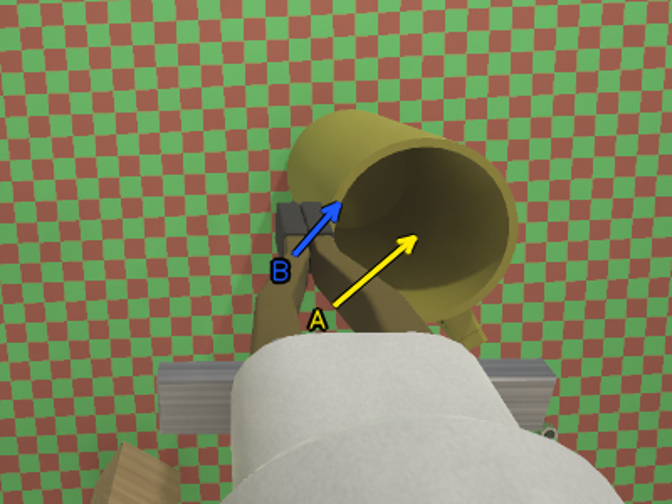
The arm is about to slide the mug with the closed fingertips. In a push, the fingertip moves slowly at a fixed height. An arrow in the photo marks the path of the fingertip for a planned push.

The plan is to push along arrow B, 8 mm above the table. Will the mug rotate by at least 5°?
No.
